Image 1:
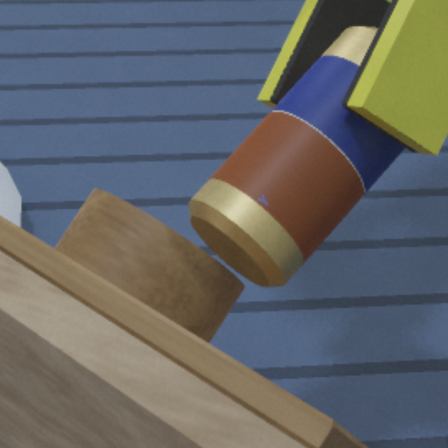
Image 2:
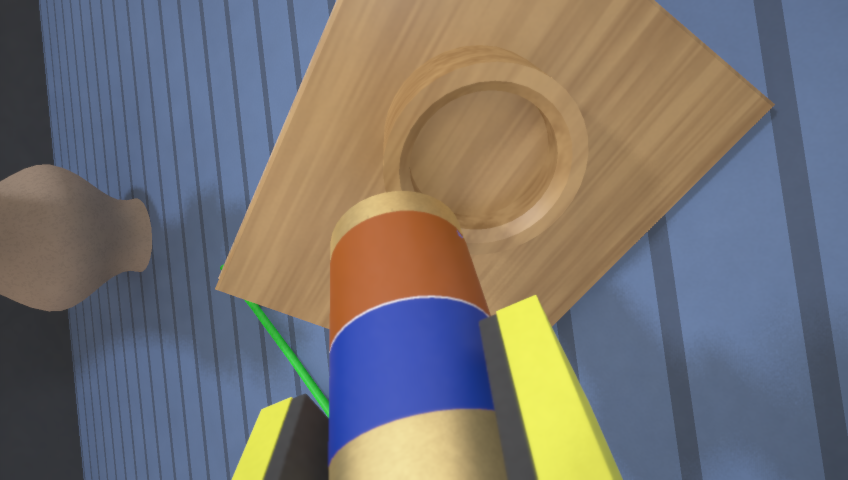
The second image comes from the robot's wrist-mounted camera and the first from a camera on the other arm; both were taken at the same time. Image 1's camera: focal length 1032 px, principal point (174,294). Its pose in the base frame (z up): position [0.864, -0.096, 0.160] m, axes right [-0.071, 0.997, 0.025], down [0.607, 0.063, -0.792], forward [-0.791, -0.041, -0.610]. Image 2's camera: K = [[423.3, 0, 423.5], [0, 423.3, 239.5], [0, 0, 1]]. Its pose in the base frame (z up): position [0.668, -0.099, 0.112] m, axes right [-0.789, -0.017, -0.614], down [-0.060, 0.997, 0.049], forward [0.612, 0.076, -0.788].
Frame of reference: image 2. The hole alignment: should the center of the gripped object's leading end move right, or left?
Right

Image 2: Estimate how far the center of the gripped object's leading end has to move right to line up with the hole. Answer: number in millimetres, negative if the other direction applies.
17

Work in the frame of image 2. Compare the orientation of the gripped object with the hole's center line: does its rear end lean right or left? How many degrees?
3° right

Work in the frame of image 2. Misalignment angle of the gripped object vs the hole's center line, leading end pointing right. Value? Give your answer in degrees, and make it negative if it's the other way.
-3

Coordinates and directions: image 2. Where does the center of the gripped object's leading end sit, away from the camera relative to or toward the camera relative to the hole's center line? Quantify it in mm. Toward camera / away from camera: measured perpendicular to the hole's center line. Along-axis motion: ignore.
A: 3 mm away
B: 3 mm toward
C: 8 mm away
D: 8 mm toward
C

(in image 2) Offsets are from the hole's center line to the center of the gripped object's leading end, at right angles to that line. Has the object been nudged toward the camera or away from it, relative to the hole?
Away from it

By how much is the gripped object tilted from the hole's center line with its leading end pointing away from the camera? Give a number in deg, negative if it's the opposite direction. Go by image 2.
-10

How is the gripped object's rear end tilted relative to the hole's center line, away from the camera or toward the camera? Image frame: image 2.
Away

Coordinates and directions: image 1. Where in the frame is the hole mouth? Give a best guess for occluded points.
(169,239)

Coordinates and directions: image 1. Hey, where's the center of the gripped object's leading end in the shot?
(229,252)

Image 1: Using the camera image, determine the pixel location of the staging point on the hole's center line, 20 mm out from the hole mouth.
(226,151)

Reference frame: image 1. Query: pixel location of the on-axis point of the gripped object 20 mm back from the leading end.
(302,169)

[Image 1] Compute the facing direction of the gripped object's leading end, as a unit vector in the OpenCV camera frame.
[-0.66, 0.74, -0.15]

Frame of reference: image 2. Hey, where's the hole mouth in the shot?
(485,171)

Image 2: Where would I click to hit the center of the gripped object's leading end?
(395,236)

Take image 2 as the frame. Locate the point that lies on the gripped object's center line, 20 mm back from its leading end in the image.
(411,331)

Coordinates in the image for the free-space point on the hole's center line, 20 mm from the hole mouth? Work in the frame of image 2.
(516,237)

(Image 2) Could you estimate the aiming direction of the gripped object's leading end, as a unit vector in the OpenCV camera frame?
[-0.16, -0.67, 0.73]

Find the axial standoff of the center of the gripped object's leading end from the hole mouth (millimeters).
2

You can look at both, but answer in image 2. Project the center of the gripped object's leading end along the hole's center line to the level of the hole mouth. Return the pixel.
(395,230)

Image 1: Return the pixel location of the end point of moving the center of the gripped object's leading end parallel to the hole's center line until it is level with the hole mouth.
(222,262)
